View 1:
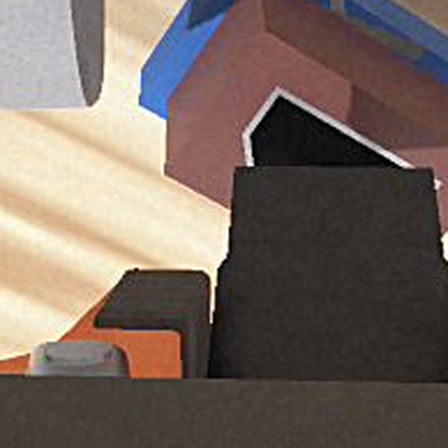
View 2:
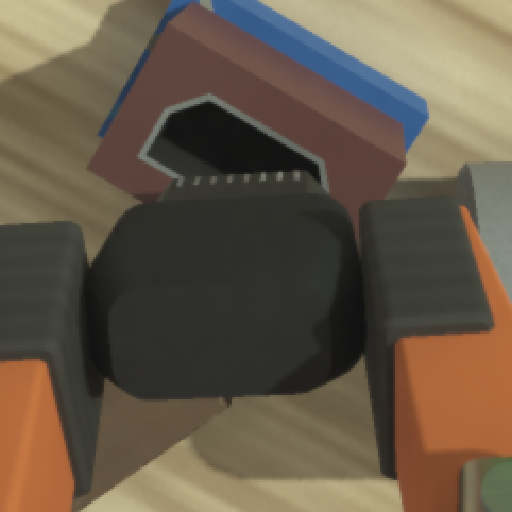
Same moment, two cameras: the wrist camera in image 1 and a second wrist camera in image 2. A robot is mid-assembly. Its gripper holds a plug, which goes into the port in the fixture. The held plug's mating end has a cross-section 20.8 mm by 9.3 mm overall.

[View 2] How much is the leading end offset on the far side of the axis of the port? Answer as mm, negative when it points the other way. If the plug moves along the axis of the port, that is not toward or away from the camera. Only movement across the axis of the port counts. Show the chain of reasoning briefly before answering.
View 2: leading end at (242, 215), port at (243, 166)
View 1: leading end at (332, 202), port at (333, 173)
Let g be the gap along the axis, d the offset away from view 2's camera, and s the offset to the right in view 2
s ≈ 1.9 mm
In view 2 it looks 4.9 mm out along the axis: 0.31 g + 0.95 d - 0.02 s = 4.9
In view 1 it looks 3.0 mm out along the axis: 0.49 g - 0.72 d - 0.49 s = 3.0
Solving: g = 10.6 mm, d = 1.7 mm
=> +1.7
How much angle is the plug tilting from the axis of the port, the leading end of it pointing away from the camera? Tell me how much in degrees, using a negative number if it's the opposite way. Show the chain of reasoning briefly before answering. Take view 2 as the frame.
If it were straight, the plug would be seen about 20° from end-on
It's seen about 15° from end-on
Its tail end leans 20 - 15 = 5° toward the camera, so its leading end points away from the camera
=> +5
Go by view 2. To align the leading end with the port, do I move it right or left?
left
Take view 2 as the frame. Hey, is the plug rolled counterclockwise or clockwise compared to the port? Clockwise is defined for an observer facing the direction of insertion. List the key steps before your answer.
Across its leading end, its midline runs from (148, 220) to (337, 209)
Matched to the port, that would run from (160, 167) to (324, 262)
So it's rolled about 34° counterclockwise
=> counterclockwise
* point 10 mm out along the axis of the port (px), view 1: (341, 218)
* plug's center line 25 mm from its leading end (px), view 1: (336, 354)
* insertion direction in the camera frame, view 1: [-0.08, -0.55, 0.83]
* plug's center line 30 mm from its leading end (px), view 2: (225, 309)
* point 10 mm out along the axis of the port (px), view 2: (232, 192)
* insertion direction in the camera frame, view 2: [0.13, -0.22, 0.97]
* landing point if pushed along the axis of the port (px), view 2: (252, 185)
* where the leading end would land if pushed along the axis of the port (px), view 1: (324, 154)
